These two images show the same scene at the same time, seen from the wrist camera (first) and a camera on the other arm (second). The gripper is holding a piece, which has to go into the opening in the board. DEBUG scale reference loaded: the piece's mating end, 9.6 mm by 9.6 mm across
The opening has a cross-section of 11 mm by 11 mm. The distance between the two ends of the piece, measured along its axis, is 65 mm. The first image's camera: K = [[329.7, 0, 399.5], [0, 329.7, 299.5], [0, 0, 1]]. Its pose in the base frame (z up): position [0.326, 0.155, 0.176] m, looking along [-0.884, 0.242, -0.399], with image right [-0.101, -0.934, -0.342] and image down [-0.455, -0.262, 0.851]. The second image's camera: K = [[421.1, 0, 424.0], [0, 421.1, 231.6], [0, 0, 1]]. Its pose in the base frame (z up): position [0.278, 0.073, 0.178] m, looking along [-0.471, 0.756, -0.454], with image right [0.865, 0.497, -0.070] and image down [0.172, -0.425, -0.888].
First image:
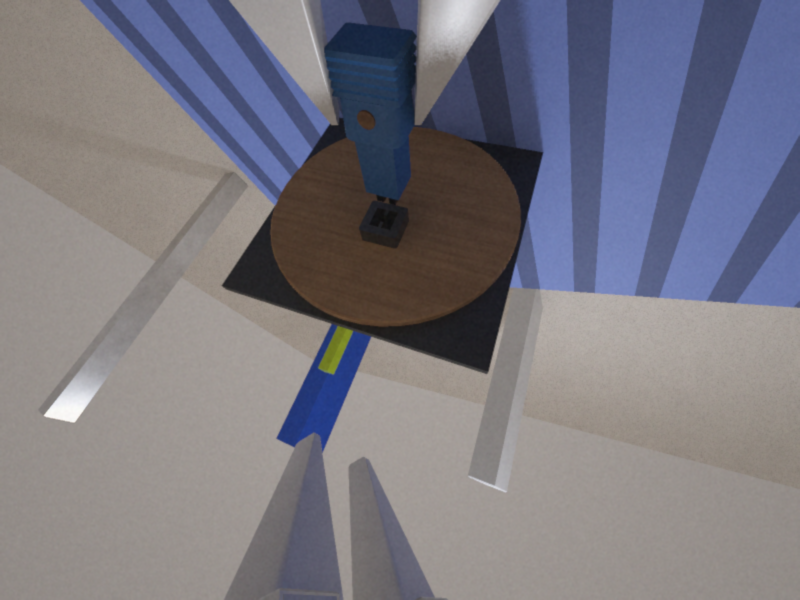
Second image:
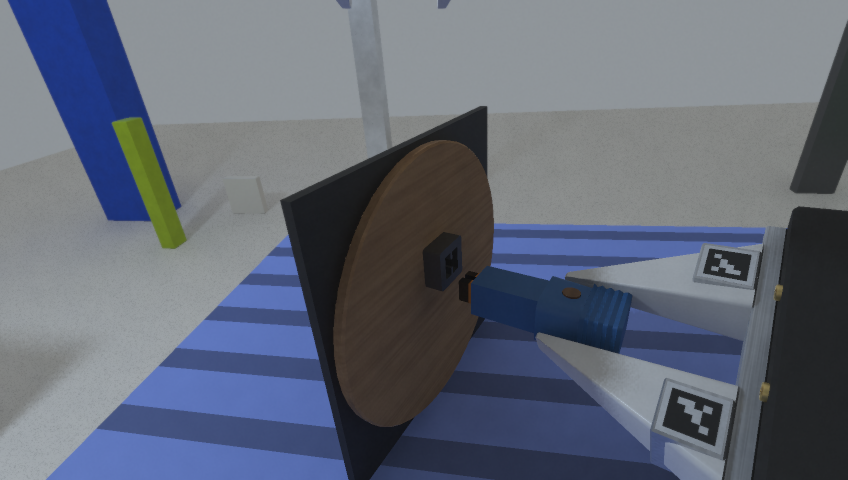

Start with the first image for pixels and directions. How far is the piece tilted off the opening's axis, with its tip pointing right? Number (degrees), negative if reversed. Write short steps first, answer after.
Tip at (390, 195)
50 mm back along its center line: (375, 89)
If it were straight, that would be at (375, 89)
The difference has a component of 0.0 px left
At about 2.92 px/mm, that's 0.0 / 2.92 = 0.0 mm
Its tail end leans asin(0.0 / 50) = 0° that way
Answer: 0
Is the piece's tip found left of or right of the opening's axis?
right
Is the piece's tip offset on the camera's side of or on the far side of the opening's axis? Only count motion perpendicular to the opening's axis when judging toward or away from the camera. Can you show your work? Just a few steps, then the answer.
The first image: tip at (390, 195), opening at (383, 218)
The second image: tip at (463, 285), opening at (451, 263)
Let g be the gap along the axis, d the offset away from the first image's camera, and s the offset to the right in the first image
s ≈ 5.0 mm
In the first image it looks 9.8 mm out along the axis: 0.66 g + 0.75 d - 0.02 s = 9.8
In the second image it looks 7.3 mm out along the axis: 0.91 g + 0.37 d - 0.19 s = 7.3
Solving: g = 5.8 mm, d = 8.1 mm
Answer: far side
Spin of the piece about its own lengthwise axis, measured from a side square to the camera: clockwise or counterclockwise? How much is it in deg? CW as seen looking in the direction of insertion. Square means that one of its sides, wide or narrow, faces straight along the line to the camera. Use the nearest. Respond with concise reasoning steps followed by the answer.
Across its tip, its midline runs from (381, 193) to (399, 198)
Square to the camera, that would run from (380, 197) to (399, 194)
So it's rolled about 29° clockwise
Answer: clockwise, 29°
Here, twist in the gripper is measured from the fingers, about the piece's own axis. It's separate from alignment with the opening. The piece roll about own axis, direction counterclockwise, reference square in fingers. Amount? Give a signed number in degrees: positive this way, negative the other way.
-22
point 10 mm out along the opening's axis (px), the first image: (380, 203)
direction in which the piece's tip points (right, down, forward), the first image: [0.08, 0.45, 0.89]
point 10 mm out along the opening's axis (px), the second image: (472, 268)
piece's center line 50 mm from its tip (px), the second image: (582, 317)
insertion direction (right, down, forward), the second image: [-0.85, -0.18, 0.49]
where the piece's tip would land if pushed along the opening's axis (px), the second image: (452, 282)
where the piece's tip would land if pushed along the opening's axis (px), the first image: (391, 204)
